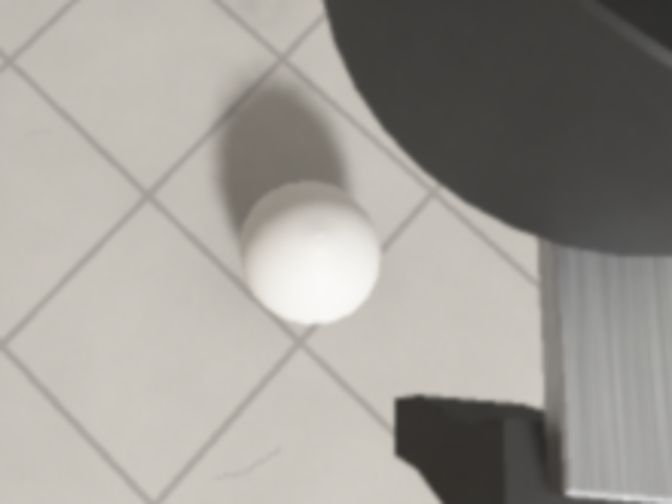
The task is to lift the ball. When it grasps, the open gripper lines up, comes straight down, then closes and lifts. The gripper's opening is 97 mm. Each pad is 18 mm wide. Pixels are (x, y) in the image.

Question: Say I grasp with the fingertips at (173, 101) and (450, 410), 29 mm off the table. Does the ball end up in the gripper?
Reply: No.
